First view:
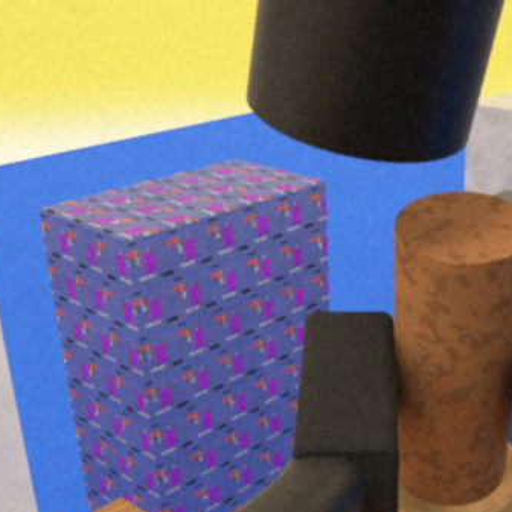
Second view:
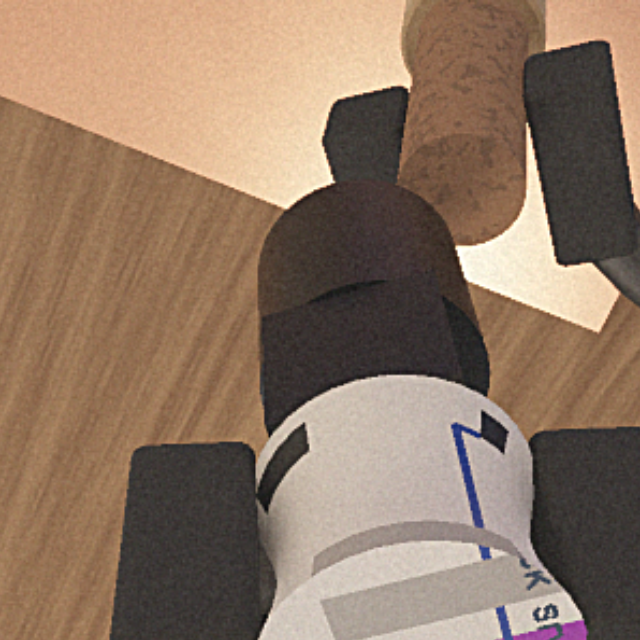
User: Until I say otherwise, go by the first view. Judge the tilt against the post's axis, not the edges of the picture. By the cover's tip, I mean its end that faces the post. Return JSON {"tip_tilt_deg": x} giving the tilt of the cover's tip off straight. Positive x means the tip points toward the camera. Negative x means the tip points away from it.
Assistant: {"tip_tilt_deg": 6}
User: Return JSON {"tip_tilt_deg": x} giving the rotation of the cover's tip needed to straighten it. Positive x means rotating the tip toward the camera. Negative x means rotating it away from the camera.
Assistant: {"tip_tilt_deg": -6}
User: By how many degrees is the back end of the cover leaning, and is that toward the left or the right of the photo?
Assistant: 11°, toward the right.
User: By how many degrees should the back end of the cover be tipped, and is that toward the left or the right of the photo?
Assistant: 11°, toward the left.
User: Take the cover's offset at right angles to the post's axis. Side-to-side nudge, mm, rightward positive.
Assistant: 10 mm
